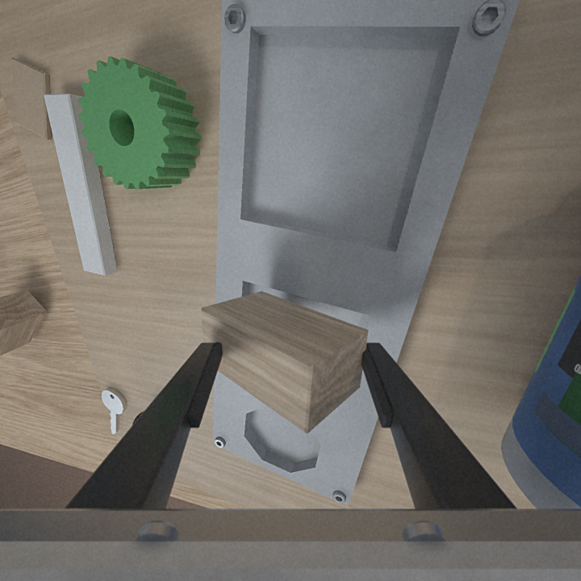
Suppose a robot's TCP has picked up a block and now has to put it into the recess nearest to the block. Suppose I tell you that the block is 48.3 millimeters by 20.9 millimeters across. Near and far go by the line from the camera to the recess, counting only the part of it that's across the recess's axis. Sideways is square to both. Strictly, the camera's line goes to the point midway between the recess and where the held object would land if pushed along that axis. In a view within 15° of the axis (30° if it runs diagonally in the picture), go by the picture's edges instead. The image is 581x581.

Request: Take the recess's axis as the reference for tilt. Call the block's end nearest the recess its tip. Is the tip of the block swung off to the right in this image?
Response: Yes.

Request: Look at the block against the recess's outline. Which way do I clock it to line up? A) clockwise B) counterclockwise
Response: A

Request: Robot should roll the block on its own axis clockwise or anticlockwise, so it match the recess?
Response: clockwise

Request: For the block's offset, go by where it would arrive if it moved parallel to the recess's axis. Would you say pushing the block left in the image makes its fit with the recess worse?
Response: No

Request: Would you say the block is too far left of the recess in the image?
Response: No

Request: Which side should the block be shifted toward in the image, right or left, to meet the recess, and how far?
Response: Left, 4.4 mm

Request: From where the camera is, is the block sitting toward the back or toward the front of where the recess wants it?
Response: front
